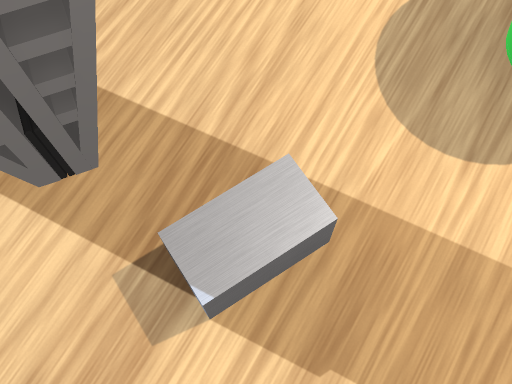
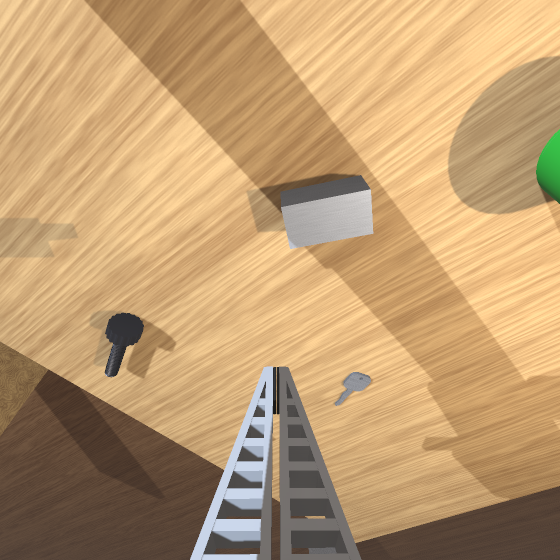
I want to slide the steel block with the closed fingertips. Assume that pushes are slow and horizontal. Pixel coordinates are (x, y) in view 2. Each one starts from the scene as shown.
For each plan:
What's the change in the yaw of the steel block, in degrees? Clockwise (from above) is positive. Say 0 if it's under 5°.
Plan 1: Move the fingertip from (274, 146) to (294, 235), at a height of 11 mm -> -51
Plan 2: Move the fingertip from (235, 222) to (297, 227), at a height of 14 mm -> -9
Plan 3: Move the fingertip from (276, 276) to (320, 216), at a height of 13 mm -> 12
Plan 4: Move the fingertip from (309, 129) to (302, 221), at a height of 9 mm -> -37
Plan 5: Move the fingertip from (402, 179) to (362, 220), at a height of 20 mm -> 18
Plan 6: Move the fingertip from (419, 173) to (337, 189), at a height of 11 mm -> -20
